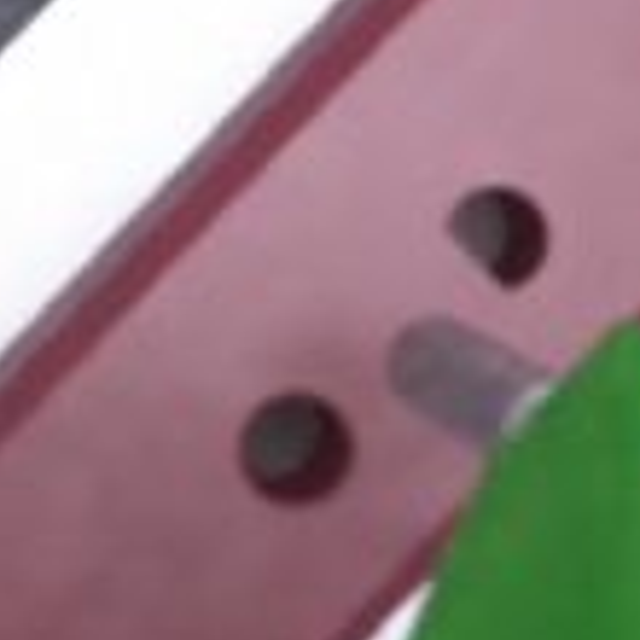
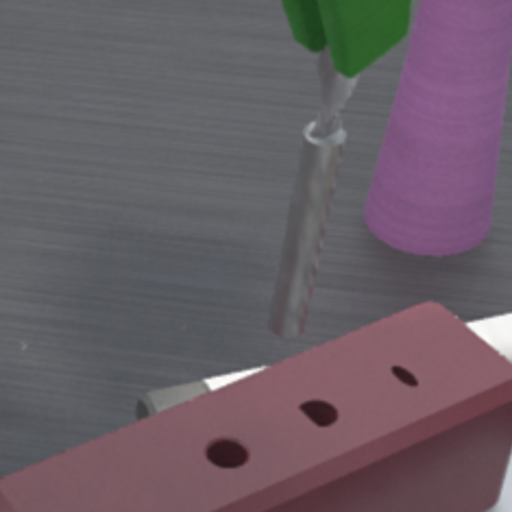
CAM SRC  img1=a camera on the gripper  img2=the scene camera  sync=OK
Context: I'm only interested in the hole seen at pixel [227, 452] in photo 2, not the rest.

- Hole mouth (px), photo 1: x=296, y=450
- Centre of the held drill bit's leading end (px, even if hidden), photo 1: x=433, y=364
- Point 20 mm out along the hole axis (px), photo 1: x=334, y=482
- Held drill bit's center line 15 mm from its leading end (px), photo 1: x=490, y=398
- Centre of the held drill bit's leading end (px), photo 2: x=285, y=327
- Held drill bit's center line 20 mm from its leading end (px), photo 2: x=310, y=206
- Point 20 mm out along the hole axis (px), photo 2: x=239, y=339
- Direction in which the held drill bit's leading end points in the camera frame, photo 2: [-0.01, 0.66, 0.76]
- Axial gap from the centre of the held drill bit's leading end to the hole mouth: 18.6 mm
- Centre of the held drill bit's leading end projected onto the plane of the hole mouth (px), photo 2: x=271, y=432
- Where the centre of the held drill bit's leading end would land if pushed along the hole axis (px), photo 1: x=391, y=343
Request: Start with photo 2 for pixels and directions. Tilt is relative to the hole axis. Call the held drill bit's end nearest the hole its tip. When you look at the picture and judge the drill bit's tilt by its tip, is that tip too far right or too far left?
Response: The tip is too far left.
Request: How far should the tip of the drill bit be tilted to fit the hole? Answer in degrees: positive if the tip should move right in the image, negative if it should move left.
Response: +3°
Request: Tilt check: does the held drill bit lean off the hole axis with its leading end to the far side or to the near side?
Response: Far side
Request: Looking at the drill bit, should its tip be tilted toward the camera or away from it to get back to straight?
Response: toward
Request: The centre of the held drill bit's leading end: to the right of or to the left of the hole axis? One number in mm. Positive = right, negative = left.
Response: 5.5
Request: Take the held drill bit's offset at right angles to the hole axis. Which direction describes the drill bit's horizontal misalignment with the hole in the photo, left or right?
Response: Right
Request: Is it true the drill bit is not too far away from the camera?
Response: No
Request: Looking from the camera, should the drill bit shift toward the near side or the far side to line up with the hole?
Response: Near side
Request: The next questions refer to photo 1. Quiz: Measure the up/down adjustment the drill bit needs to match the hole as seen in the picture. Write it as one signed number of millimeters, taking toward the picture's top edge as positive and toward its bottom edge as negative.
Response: -5.6 mm
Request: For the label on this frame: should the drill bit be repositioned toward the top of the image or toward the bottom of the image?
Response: Bottom
